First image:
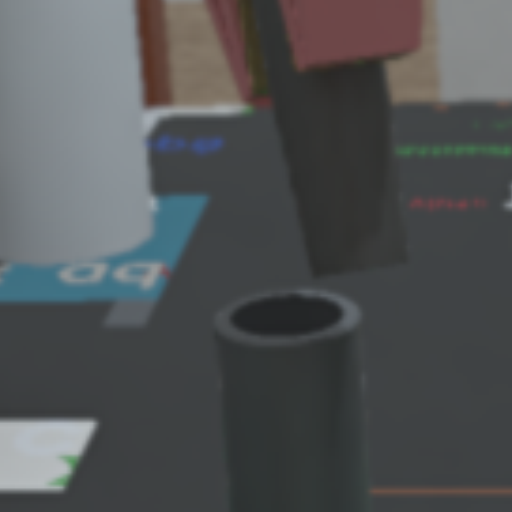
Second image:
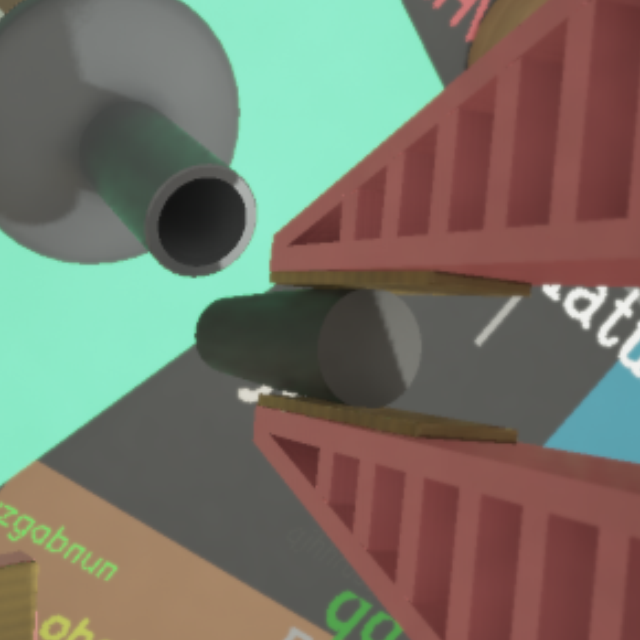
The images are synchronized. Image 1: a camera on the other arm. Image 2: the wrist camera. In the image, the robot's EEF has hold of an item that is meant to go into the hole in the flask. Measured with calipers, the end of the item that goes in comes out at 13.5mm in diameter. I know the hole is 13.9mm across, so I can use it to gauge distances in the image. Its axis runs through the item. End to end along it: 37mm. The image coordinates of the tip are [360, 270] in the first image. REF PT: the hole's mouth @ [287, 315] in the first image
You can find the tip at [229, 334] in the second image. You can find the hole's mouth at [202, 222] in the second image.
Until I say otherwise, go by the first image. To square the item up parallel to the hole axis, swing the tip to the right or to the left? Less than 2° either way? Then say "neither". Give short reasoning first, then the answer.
Tip at [360, 270]
20 mm back along its center line: [330, 96]
If it were straight, that would be at [351, 98]
The difference has a component of 19.7 px to the left
At about 8.98 px/mm, that's 19.7 / 8.98 = 2.2 mm
Its rear end leans asin(2.2 / 20) = 6° that way, so its tip points to the right
So: left
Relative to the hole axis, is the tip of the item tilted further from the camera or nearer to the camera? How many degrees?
21° nearer
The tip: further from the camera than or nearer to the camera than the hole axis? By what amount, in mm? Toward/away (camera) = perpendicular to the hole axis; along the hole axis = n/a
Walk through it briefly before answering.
The first image: tip at [360, 270], hole at [287, 315]
The second image: tip at [229, 334], hole at [202, 222]
Let g be the gap along the axis, d the offset away from the first image's camera, and s the offset to the right in the first image
s ≈ 8.8 mm
In the first image it looks 4.5 mm out along the axis: 0.93 g + 0.37 d - 0.01 s = 4.5
In the second image it looks 9.1 mm across the axis (down is positive): -0.98 d - 0.2 s = 9.1
Solving: g = 9.3 mm, d = -11.1 mm
So: 11.1 mm nearer
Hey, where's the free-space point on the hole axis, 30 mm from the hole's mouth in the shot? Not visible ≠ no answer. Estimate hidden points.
[271, 73]
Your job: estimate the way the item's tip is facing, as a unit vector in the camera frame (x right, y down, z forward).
[0.17, 0.98, -0.08]
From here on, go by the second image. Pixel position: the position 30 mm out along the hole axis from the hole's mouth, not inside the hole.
[283, 300]
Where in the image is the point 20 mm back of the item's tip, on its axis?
[297, 341]
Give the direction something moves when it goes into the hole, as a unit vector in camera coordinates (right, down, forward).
[-0.31, -0.39, 0.87]
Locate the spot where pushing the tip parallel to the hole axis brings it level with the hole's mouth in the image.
[207, 310]
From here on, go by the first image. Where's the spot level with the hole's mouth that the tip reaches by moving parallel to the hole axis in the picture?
[364, 346]
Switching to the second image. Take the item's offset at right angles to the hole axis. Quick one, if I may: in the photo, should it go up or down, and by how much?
Up, 14.2 mm
